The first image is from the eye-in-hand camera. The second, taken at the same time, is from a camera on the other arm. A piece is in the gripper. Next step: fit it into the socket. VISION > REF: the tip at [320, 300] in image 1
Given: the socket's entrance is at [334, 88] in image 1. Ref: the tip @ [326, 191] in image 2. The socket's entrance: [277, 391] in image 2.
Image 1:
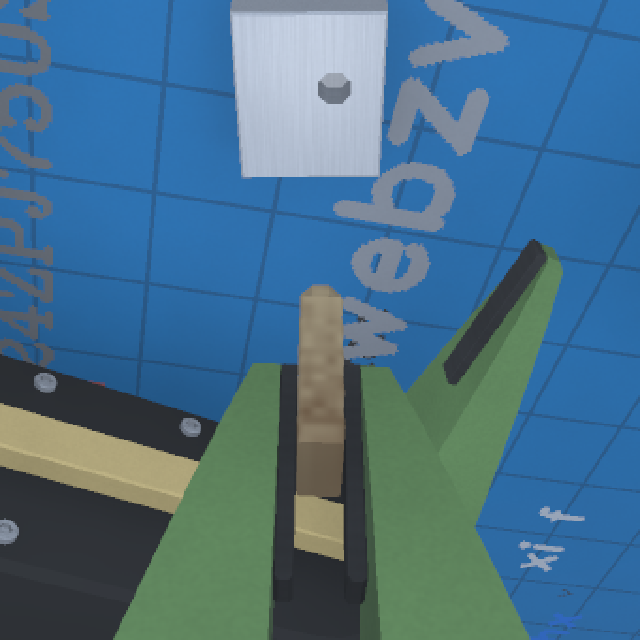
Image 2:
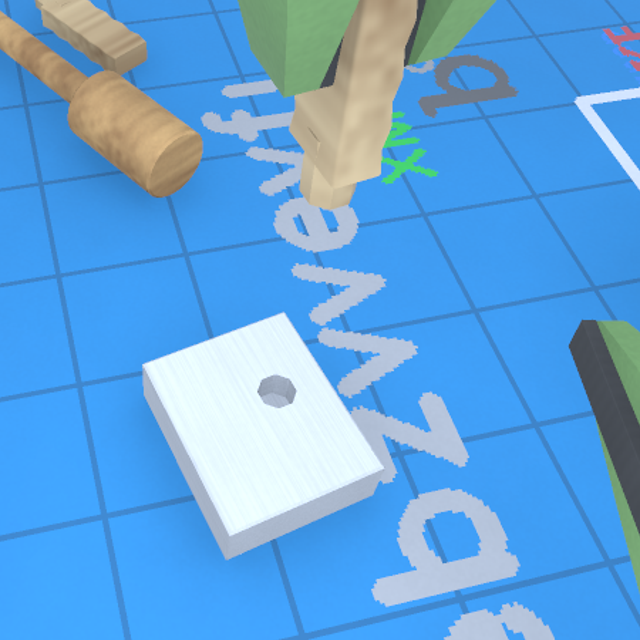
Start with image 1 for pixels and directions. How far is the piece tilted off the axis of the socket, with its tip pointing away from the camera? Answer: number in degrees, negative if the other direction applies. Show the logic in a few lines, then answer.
If it were straight, the piece would be seen about 41° from end-on
It's seen about 38° from end-on
Its rear end leans 41 - 38 = 3° closer to the camera, so its tip points farther from the camera
=> 3
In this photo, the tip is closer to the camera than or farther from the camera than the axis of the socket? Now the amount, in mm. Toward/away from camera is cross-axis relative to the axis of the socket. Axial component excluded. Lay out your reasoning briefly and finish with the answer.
Image 1: tip at [320, 300], socket at [334, 88]
Image 2: tip at [326, 191], socket at [277, 391]
Let g be the gap along the axis, d the offset away from image 1's camera, and s the offset to the right in image 1
s ≈ -2.5 mm
In image 1 it looks 28.8 mm out along the axis: 0.48 g + 0.88 d + 0.01 s = 28.8
In image 2 it looks 22.5 mm out along the axis: 0.53 g - 0.67 d + 0.53 s = 22.5
Solving: g = 51.1 mm, d = 4.9 mm
=> farther, 4.9 mm
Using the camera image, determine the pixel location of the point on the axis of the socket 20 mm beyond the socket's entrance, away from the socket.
[335, 150]
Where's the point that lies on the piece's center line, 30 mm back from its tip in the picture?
[319, 456]
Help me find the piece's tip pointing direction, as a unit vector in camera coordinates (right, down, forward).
[0.02, -0.68, 0.73]
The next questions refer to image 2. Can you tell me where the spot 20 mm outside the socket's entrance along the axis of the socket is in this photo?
[291, 318]
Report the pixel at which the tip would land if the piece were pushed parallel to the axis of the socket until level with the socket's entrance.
[278, 420]
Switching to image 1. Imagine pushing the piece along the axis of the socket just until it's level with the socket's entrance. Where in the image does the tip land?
[320, 113]
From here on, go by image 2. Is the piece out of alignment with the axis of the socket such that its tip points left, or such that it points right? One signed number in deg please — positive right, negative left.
2
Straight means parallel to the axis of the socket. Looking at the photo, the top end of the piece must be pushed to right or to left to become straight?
right
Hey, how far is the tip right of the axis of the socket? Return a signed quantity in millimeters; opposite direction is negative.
1.1
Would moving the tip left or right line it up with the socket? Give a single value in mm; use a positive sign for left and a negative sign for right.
1.1
